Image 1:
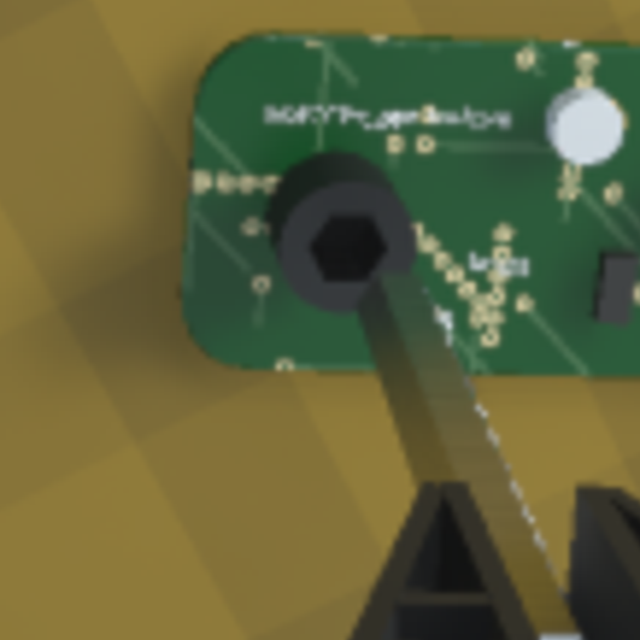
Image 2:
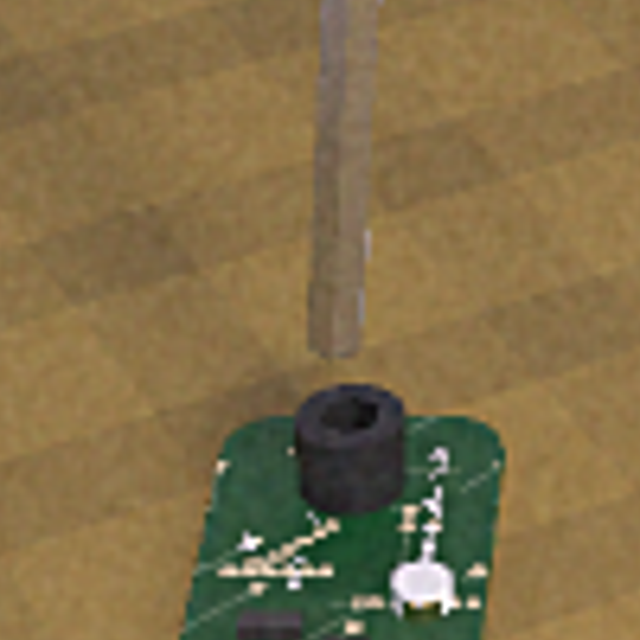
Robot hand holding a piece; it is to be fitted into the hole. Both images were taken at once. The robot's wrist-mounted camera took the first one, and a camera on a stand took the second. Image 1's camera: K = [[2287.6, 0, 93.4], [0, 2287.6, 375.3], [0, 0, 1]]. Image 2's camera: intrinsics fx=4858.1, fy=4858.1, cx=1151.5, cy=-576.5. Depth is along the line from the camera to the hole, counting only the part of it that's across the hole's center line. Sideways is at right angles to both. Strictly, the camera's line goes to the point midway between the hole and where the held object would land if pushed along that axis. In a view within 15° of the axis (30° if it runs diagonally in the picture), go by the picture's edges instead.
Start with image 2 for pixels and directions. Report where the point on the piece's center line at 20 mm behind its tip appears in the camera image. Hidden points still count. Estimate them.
[340, 204]
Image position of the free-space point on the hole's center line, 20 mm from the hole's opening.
[345, 281]
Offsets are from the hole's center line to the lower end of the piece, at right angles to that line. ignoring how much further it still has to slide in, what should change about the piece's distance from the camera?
make it farther
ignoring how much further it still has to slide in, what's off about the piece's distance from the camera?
it's too close
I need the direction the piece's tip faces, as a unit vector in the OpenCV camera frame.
[-0.10, 0.94, 0.33]
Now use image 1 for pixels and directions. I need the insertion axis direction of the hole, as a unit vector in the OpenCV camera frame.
[-0.06, -0.39, 0.92]
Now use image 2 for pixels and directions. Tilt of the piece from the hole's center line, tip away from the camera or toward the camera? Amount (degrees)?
Toward, 4°
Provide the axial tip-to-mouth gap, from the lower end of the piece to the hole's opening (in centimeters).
1.2 cm
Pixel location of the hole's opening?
[350, 415]
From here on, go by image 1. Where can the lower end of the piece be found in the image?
[395, 305]
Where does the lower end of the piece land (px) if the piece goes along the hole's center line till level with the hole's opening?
[372, 262]
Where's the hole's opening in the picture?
[348, 248]
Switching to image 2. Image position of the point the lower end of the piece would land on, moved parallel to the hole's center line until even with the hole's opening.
[337, 427]
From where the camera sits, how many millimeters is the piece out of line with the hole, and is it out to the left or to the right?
2 mm, to the left
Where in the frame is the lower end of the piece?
[334, 346]
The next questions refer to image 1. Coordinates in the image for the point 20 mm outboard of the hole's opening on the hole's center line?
[384, 322]
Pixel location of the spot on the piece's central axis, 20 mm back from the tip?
[422, 374]
